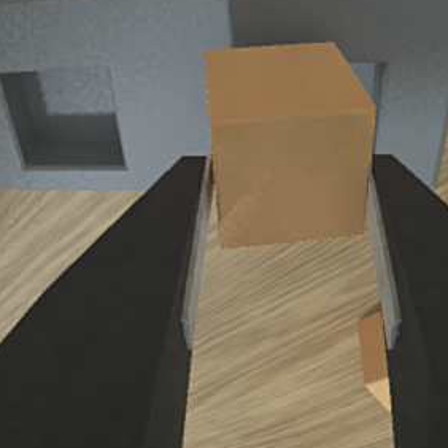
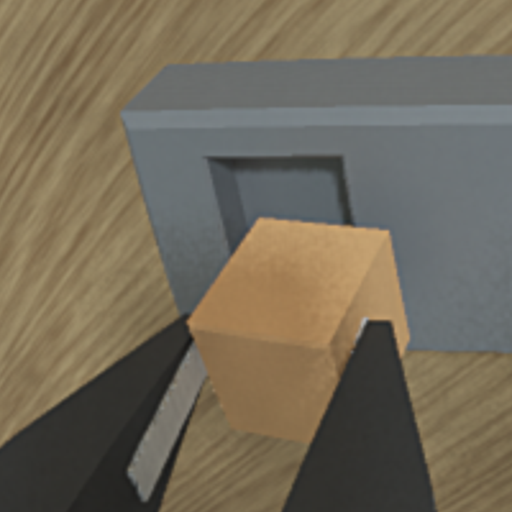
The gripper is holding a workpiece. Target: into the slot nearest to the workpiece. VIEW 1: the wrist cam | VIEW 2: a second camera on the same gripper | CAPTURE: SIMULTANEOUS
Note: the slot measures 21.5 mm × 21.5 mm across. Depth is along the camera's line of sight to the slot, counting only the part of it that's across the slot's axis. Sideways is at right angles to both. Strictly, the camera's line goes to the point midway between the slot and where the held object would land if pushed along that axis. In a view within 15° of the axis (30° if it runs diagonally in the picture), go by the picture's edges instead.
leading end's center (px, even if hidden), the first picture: (270, 103)
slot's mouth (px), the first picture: (320, 118)
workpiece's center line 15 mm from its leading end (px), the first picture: (284, 150)
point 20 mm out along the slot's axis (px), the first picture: (329, 190)
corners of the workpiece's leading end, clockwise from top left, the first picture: (207, 52), (329, 44), (326, 148), (215, 157)
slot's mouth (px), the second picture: (283, 222)
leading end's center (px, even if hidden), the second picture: (336, 277)
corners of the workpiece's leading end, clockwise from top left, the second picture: (265, 219), (387, 231), (407, 332), (293, 317)
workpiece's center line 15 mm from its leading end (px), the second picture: (297, 347)
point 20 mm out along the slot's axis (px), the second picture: (240, 303)
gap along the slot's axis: 5.1 mm
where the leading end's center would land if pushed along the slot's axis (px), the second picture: (344, 257)
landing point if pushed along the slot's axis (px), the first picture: (270, 87)
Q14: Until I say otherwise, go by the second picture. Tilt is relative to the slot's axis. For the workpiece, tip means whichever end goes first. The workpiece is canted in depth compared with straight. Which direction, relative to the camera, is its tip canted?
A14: Toward the camera
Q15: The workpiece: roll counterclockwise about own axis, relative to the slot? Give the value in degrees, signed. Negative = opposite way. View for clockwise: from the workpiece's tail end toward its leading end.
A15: 0
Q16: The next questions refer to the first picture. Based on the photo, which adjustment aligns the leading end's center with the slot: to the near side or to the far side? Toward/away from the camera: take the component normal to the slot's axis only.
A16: far side
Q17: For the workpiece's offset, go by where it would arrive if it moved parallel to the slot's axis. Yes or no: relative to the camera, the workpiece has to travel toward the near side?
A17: No
